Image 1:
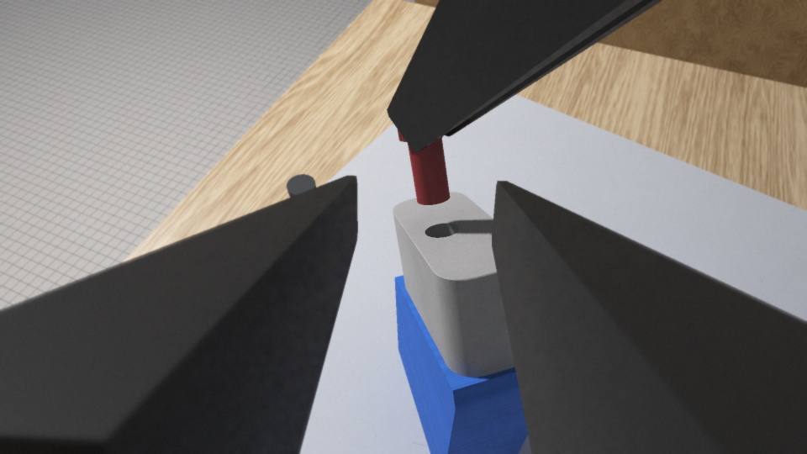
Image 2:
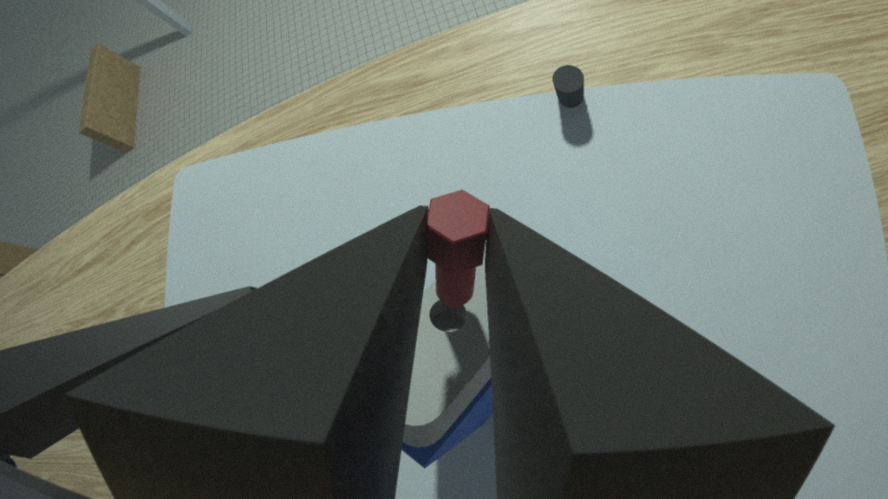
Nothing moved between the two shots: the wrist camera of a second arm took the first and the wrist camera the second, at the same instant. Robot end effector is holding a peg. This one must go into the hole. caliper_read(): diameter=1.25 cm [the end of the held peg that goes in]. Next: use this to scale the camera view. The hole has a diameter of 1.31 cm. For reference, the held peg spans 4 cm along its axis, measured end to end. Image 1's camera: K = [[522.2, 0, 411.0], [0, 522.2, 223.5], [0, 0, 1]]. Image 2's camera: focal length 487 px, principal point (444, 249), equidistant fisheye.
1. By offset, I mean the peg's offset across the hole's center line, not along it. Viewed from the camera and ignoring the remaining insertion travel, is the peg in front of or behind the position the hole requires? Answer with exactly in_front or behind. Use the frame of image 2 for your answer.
behind

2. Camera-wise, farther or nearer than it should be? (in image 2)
Farther

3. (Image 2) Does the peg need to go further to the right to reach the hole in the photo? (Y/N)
N
